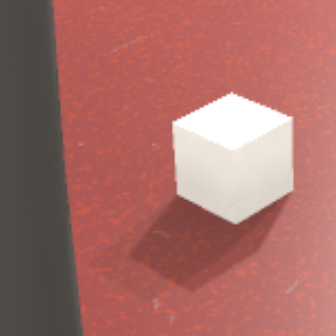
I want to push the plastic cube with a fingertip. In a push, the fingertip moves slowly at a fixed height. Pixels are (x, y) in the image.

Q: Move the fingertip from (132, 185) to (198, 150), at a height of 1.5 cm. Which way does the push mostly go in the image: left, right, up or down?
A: right

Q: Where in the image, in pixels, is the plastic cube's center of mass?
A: (233, 157)

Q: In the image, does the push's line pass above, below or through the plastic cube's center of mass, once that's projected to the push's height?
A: Above it

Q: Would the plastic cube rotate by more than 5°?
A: Yes.
